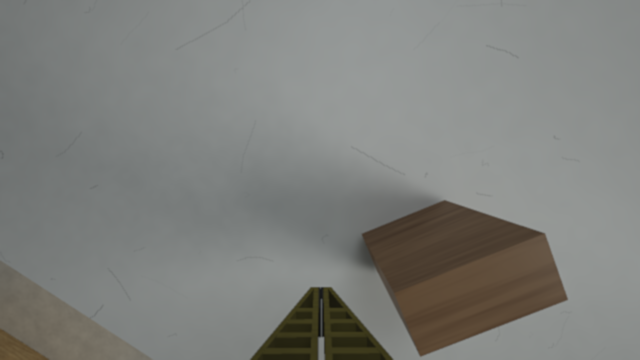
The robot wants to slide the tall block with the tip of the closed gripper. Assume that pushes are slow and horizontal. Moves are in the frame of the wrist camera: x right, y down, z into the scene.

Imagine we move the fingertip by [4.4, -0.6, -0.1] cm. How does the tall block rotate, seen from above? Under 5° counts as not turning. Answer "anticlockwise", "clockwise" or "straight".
anticlockwise

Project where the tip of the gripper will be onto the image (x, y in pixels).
[416, 287]

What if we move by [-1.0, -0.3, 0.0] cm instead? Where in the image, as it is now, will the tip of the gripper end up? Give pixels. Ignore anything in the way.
[299, 293]

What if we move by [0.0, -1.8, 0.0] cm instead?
[321, 261]

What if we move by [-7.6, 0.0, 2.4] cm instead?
[186, 279]

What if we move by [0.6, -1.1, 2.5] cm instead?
[331, 259]

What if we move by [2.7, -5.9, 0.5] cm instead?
[376, 175]

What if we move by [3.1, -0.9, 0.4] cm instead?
[385, 279]
